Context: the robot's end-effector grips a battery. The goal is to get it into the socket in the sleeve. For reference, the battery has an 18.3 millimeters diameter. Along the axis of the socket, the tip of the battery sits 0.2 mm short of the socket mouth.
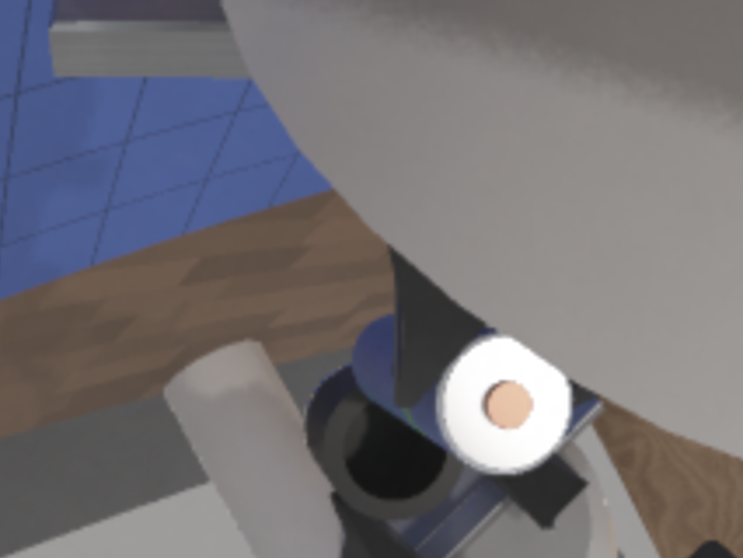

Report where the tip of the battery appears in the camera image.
[399, 360]

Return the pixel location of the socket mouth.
[395, 449]

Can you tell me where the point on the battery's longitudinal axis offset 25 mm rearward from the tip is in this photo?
[431, 373]

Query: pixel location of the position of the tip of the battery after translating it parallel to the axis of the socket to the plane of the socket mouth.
[399, 360]

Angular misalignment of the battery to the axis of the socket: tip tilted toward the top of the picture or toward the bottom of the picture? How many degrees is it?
0 degrees

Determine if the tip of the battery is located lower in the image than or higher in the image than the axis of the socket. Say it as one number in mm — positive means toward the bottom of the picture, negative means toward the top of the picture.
-17.1
